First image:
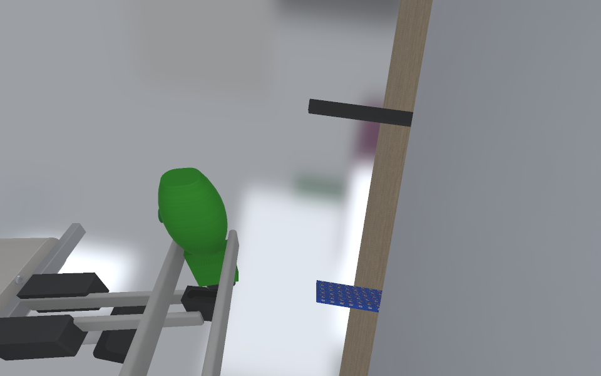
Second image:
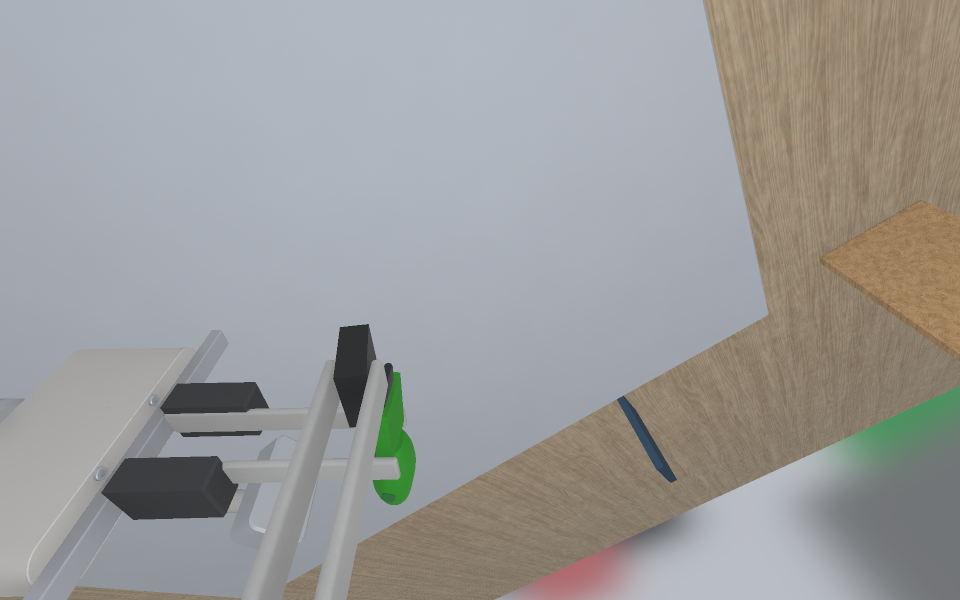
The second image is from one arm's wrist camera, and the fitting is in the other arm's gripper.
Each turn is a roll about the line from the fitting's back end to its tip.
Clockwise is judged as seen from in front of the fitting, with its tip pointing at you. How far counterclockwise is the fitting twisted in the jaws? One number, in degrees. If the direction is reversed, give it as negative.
-6

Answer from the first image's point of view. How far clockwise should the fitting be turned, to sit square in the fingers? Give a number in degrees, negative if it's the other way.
6

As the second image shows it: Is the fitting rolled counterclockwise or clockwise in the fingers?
clockwise

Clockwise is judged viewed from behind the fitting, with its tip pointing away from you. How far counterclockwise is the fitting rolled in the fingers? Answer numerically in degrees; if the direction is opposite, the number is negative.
6
